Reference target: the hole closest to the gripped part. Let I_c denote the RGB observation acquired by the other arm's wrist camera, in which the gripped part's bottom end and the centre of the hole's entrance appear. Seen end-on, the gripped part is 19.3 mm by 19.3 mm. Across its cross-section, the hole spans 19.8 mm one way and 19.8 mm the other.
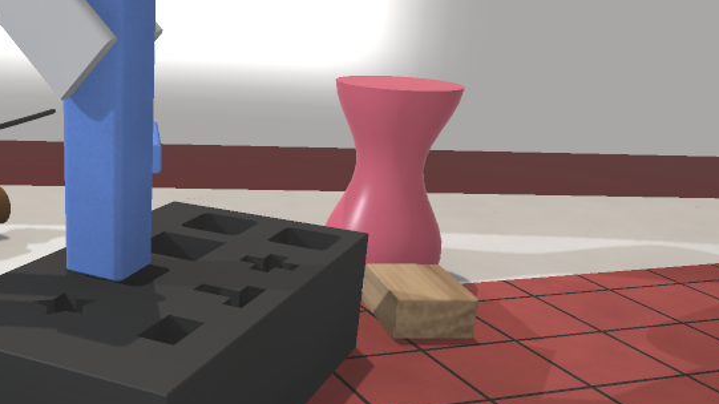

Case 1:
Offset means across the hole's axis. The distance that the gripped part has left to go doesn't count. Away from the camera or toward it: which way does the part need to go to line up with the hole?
toward

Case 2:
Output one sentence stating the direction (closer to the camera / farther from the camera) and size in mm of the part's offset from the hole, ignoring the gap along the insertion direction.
The part is 3 mm farther from the camera.

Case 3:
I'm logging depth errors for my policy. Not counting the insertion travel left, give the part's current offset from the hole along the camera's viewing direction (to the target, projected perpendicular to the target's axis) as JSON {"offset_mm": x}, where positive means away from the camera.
{"offset_mm": 3}

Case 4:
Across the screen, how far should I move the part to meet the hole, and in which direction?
5 mm to the right

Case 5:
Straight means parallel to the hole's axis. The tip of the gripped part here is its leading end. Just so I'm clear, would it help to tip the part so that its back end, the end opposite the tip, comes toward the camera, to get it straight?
No
